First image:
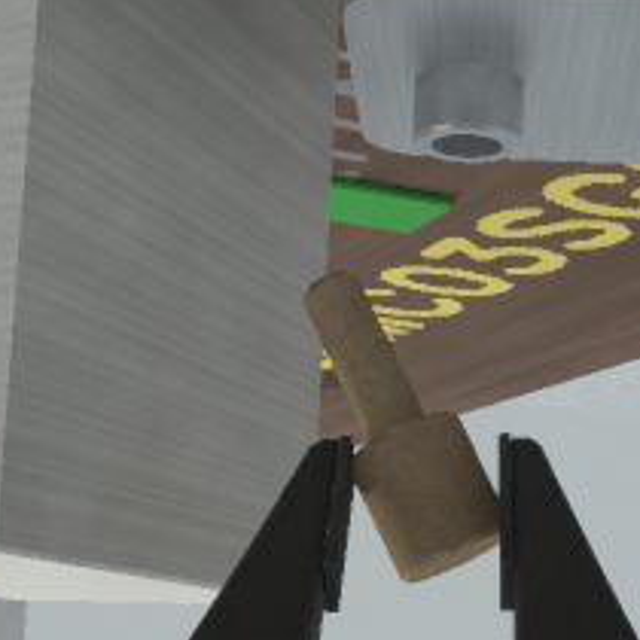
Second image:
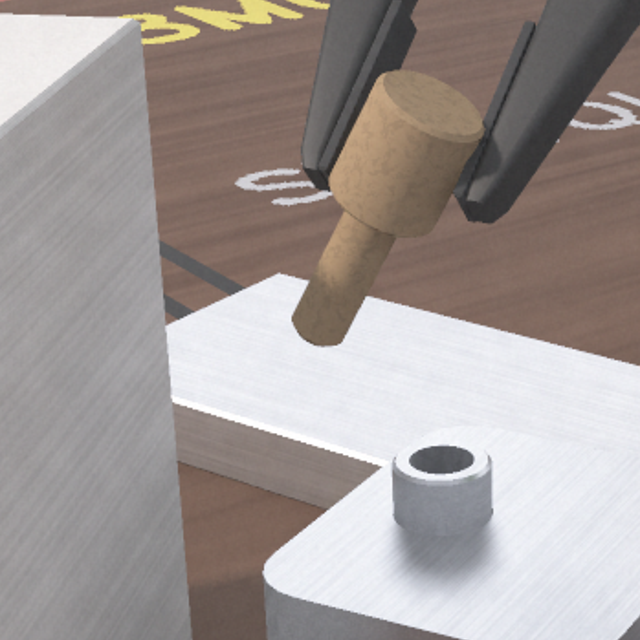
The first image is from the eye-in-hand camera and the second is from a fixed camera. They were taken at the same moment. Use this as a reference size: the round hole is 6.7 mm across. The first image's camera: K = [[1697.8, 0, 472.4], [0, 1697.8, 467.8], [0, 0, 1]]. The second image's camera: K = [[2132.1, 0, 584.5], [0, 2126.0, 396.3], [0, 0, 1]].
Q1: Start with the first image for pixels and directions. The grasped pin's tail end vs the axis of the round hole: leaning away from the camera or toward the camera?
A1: toward
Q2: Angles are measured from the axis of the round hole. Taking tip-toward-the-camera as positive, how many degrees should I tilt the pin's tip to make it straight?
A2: 5 degrees
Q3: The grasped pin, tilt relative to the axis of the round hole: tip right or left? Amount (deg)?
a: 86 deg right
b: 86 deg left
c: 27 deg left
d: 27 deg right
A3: c
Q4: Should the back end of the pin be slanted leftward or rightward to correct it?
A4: It should be slanted leftward.
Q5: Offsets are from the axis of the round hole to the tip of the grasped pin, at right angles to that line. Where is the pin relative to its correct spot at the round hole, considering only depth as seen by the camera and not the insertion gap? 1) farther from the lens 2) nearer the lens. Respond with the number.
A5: 1
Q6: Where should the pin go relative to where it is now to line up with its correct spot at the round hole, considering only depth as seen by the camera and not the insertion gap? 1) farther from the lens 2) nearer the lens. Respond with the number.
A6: 2
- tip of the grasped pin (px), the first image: [326, 282]
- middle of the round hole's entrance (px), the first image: [467, 146]
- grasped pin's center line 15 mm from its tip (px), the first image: [394, 422]
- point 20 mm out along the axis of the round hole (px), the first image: [458, 356]
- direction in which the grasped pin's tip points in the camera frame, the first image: [-0.43, -0.88, 0.18]
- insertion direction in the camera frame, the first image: [0.04, -0.99, 0.14]
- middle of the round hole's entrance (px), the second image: [441, 459]
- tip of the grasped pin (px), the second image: [314, 334]
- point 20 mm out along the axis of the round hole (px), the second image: [437, 277]
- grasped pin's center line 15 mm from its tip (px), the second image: [373, 217]
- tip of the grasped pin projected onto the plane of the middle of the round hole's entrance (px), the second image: [320, 447]
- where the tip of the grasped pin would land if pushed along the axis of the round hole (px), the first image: [333, 151]
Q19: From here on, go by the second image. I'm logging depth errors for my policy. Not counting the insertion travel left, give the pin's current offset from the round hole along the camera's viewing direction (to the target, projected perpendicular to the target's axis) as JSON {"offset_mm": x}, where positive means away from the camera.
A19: {"offset_mm": 4.0}
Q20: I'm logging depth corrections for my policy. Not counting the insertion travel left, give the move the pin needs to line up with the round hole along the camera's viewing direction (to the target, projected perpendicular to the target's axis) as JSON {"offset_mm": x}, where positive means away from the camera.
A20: {"offset_mm": -4.0}
